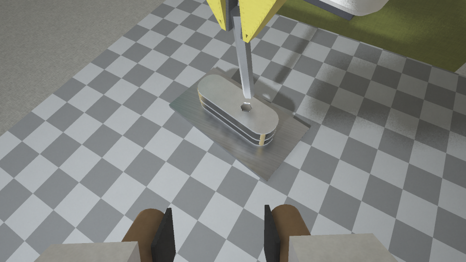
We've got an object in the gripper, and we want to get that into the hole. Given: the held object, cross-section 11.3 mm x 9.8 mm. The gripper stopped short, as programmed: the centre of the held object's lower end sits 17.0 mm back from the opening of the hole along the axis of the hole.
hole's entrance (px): (246, 107)
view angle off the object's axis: 34.8 deg
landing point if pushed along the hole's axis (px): (248, 104)
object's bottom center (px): (248, 94)
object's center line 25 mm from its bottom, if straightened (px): (250, 76)
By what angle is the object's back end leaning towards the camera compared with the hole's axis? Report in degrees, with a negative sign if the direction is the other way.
+4.2
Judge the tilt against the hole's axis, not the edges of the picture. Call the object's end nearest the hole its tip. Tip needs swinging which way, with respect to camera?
Toward the camera.
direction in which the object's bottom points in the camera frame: [0.13, 0.43, 0.89]
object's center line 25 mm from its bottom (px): (247, 78)
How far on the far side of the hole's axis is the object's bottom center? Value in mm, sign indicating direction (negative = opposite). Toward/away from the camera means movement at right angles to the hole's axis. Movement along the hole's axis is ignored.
+3
